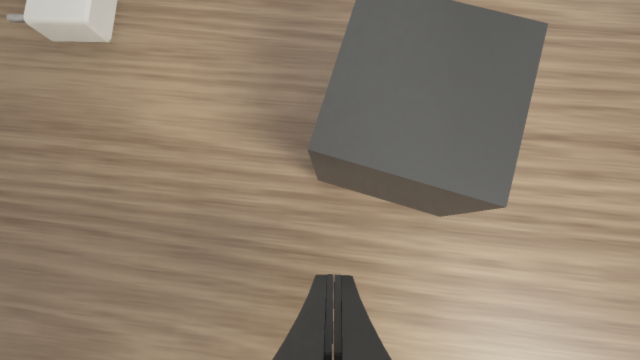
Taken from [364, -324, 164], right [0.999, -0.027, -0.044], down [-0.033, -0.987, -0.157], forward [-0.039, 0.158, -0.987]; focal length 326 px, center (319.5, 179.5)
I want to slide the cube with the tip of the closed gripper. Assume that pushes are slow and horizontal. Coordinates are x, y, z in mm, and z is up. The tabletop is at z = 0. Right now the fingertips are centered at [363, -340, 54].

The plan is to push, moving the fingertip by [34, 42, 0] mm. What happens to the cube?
It slides, and turns counterclockwise by about 15° (seen from above).

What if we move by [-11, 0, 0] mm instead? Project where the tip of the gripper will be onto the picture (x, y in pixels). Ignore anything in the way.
[298, 281]

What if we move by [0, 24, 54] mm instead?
[328, 184]
